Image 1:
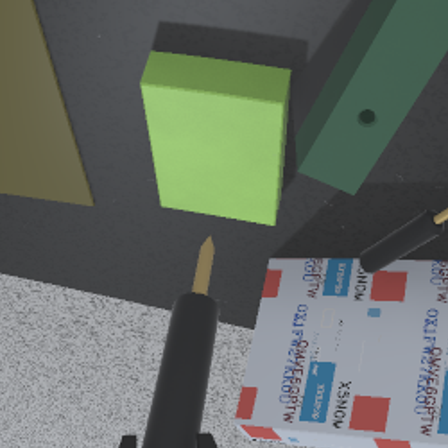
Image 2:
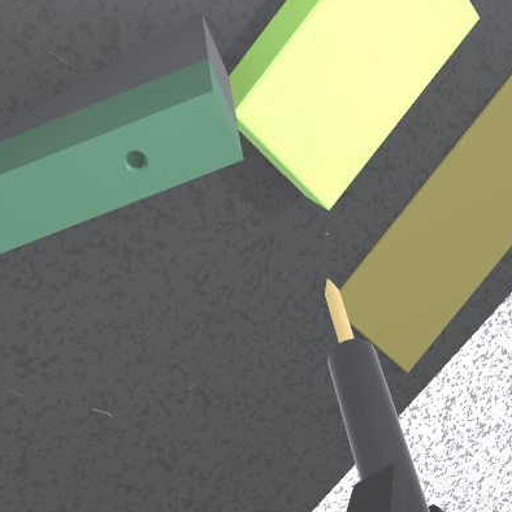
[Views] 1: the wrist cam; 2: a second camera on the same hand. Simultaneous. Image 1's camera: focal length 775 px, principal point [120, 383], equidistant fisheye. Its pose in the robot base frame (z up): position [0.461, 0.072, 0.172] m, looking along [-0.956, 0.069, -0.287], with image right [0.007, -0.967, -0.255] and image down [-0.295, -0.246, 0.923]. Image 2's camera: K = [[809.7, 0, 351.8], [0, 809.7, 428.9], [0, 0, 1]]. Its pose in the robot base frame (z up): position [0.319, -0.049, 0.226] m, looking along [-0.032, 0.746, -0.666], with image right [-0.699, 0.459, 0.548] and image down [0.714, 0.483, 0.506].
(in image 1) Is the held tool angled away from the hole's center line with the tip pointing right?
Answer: yes

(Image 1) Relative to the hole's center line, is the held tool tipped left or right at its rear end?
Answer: left

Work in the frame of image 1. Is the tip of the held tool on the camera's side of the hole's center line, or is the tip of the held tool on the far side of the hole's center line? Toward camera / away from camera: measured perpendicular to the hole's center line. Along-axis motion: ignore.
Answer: far side

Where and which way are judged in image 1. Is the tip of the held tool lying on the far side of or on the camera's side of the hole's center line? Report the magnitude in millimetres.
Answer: far side, 15.5 mm

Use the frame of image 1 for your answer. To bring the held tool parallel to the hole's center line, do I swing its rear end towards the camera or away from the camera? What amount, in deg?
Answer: away, 0.7°

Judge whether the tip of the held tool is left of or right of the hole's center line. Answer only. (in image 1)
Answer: left

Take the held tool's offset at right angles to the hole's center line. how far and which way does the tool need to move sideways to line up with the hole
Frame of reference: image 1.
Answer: 42.2 mm right
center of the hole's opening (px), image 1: [367, 117]
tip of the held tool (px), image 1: [209, 236]
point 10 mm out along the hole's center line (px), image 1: [372, 136]
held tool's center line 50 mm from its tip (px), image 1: [181, 386]
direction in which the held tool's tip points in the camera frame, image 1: [0.19, -0.74, 0.65]
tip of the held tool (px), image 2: [328, 279]
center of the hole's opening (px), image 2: [135, 161]
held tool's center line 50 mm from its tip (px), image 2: [376, 436]
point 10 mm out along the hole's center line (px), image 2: [135, 182]
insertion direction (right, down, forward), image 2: [-0.18, -0.70, 0.69]
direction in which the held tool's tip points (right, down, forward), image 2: [-0.21, -0.73, 0.65]
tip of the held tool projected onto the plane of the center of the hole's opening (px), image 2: [310, 213]
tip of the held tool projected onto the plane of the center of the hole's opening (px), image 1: [215, 172]

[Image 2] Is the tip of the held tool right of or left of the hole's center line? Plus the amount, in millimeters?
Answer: right, 40.7 mm

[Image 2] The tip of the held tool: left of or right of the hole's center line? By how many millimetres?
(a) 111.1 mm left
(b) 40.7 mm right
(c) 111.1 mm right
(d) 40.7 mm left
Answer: b
